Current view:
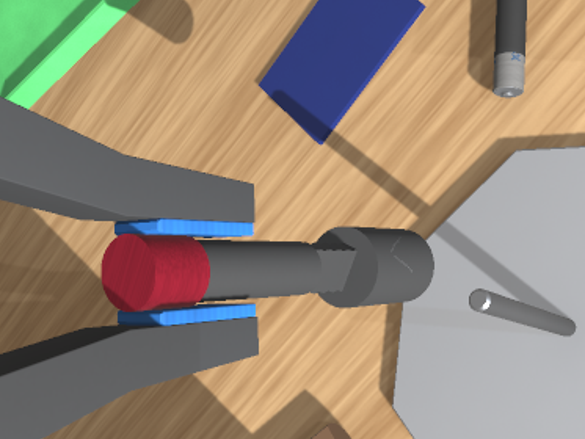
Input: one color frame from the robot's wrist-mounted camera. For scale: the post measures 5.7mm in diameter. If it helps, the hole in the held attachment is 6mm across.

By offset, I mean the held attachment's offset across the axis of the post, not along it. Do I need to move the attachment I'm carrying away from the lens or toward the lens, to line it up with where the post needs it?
I need to move it toward the lens.
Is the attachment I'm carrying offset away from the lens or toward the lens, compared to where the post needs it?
It's offset away from the lens.
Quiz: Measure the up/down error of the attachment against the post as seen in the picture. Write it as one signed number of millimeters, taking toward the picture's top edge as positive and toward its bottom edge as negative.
+2.1 mm
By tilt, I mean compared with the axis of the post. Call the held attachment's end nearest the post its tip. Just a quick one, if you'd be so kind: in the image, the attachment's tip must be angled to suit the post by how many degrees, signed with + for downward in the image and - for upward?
+9.5°
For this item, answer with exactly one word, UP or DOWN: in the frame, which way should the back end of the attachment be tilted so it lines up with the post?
UP
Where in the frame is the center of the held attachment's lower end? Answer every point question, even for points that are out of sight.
x=402, y=265
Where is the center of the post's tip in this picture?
x=478, y=299
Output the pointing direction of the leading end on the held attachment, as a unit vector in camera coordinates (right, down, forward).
[0.54, -0.03, 0.84]
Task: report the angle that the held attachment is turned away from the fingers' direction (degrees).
0.0
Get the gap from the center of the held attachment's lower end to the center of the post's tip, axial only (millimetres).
23.9
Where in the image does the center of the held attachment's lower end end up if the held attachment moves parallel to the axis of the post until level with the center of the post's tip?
x=447, y=281
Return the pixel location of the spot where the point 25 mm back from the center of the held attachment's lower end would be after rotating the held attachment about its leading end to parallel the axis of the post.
x=342, y=245
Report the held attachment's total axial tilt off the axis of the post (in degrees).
9.9
